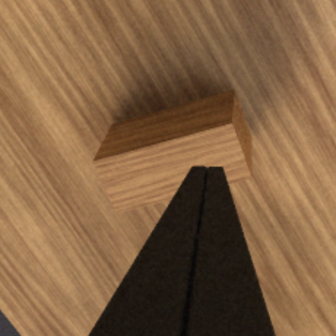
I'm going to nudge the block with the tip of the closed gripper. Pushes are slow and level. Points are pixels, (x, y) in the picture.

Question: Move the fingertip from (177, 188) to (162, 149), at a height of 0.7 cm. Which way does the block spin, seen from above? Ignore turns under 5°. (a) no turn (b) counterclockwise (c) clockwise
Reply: c
